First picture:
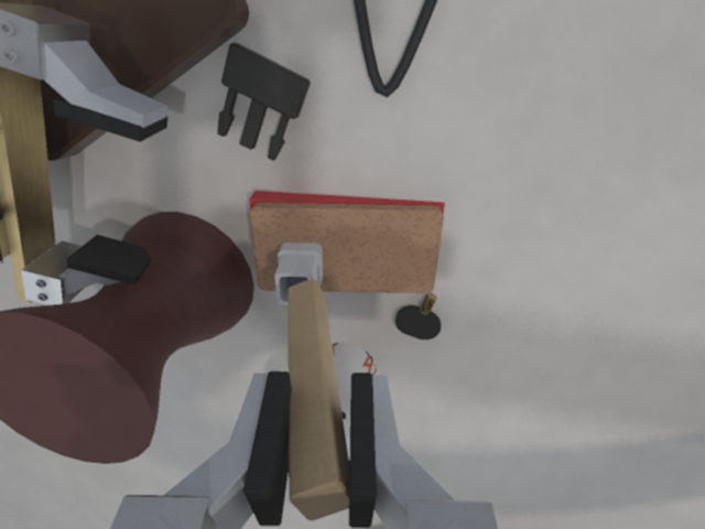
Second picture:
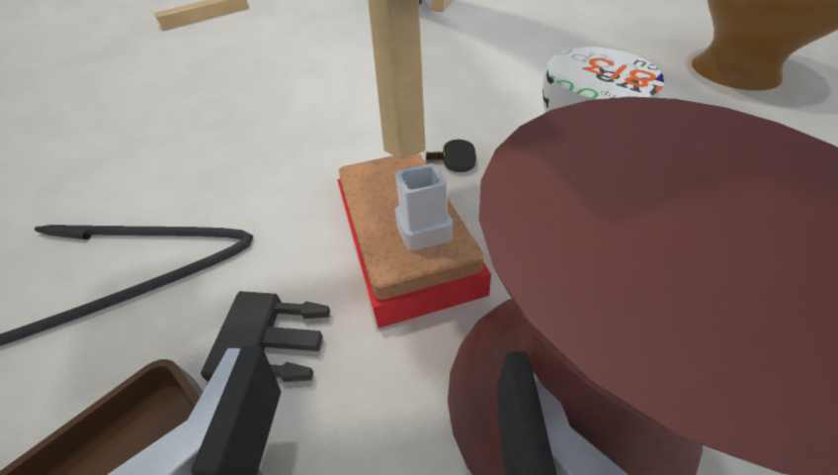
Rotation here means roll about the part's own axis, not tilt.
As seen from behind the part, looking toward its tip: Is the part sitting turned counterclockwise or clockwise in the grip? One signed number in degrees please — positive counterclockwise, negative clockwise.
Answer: 20
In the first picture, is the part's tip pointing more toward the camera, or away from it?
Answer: away
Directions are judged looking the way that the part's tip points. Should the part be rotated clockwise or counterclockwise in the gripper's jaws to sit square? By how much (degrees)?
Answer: 20° clockwise
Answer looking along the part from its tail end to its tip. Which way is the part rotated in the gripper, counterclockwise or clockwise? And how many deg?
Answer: 20° counterclockwise
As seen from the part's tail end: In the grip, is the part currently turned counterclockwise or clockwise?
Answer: counterclockwise
